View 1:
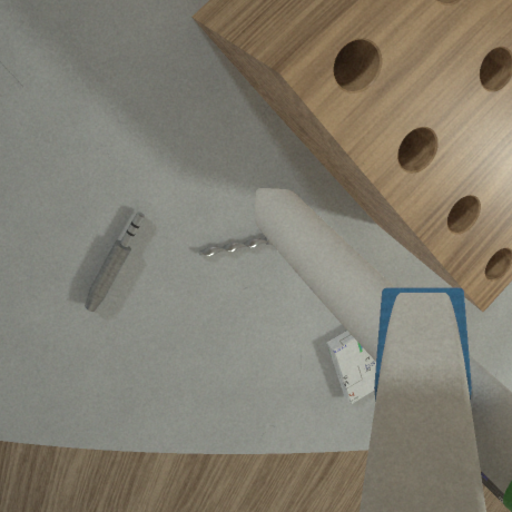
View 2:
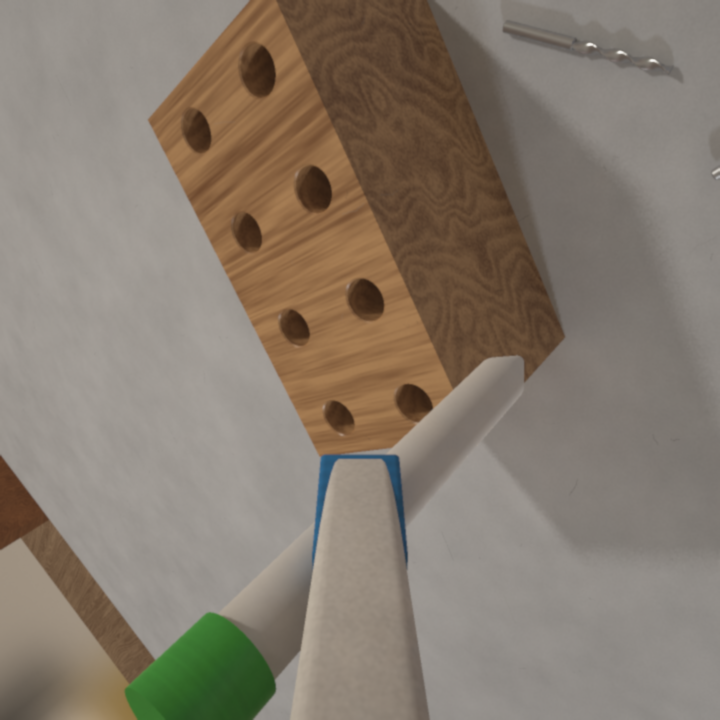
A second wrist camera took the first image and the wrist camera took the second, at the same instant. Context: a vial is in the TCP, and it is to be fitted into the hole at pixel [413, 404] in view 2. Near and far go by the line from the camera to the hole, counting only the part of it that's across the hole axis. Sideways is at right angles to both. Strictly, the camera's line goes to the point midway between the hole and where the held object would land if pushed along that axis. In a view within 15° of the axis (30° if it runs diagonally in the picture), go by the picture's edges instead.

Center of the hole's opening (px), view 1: (358, 66)
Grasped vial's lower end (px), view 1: (260, 193)
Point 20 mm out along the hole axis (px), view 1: (404, 89)
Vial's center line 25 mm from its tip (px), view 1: (306, 242)
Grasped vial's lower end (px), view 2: (518, 361)
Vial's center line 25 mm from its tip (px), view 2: (472, 408)
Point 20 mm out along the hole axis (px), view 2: (374, 438)
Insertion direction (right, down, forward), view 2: [0.59, -0.41, 0.69]
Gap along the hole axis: 0.2 mm
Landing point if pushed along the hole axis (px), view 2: (518, 360)
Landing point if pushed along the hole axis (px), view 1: (260, 193)
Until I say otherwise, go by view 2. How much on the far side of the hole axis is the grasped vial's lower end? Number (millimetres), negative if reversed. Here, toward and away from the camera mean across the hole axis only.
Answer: -37.7
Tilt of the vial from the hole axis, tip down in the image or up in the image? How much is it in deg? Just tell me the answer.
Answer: 0 degrees
